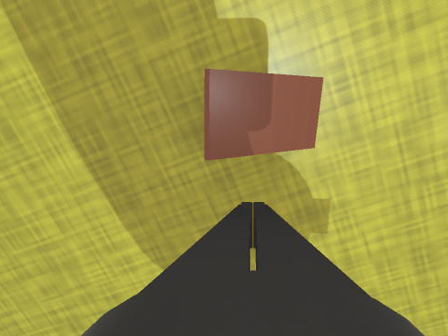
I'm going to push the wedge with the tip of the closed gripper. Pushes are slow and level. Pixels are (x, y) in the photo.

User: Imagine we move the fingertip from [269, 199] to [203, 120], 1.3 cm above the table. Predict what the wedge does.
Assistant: It slides, and turns clockwise by about 40° (seen from above).
